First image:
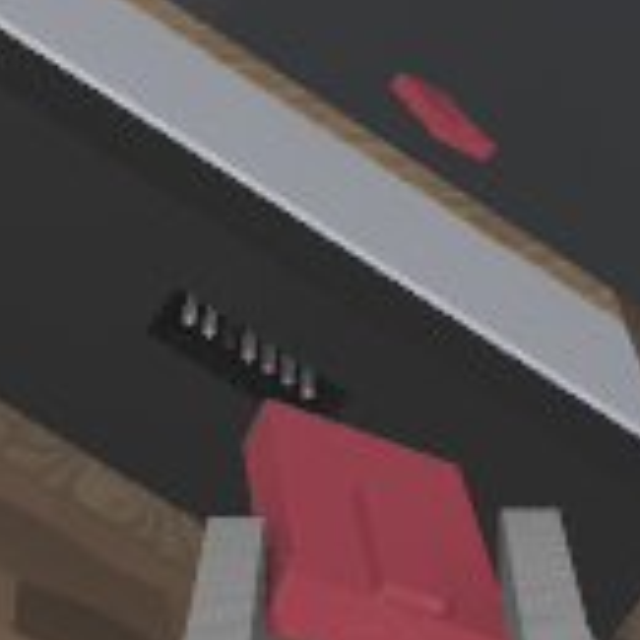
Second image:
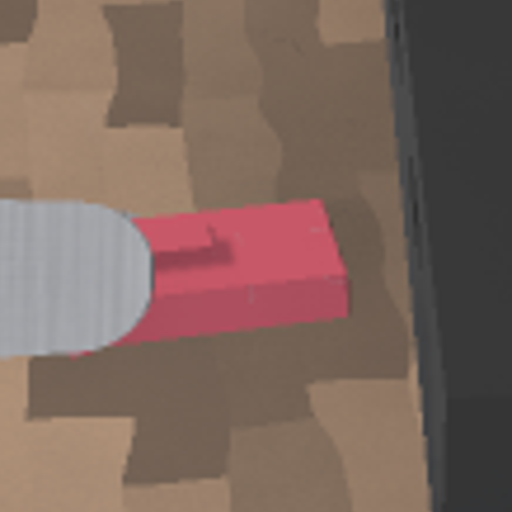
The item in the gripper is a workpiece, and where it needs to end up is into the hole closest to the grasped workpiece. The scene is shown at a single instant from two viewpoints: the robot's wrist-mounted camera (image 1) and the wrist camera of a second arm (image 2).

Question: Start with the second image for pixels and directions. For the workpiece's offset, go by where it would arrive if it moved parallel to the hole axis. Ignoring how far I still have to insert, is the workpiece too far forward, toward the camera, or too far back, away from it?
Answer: It's too far forward.
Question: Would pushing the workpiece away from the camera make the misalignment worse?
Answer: No
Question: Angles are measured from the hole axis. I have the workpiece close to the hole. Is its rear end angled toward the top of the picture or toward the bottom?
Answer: Bottom
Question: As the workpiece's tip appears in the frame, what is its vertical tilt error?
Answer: Tip tilted up
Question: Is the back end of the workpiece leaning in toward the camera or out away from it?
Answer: toward
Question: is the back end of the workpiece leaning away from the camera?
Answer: no
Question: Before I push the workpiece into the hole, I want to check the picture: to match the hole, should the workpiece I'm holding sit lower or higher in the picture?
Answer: higher
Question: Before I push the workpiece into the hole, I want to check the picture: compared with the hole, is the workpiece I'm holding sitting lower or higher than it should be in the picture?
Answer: lower
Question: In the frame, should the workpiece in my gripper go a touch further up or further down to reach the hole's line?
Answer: up
